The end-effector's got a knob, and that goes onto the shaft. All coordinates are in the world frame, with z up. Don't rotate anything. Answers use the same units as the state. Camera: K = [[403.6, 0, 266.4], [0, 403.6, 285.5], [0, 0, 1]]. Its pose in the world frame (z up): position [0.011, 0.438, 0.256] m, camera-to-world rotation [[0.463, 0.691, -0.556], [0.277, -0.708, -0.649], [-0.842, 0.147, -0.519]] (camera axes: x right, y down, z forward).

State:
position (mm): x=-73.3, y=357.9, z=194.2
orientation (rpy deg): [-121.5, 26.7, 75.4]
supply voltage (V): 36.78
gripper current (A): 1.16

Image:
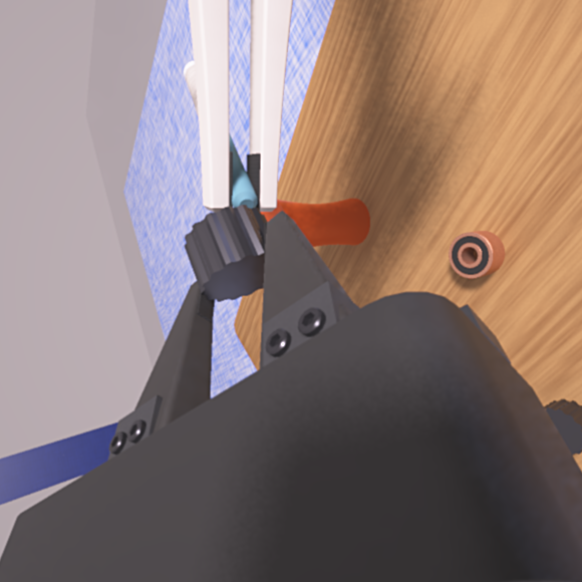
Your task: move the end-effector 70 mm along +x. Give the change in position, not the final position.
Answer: x=70.0, y=0.0, z=0.0
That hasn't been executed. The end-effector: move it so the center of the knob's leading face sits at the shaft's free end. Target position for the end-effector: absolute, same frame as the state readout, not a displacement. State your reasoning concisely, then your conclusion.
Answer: Now at x=-73.3, y=357.9, z=194.2
Move by x=-5.0, y=7.0, z=-8.4
x: -73.3 - 5.0 = -78.3
y: 357.9 + 7.0 = 364.9
z: 194.2 - 8.4 = 185.8
Final answer: x=-78.3, y=364.9, z=185.8
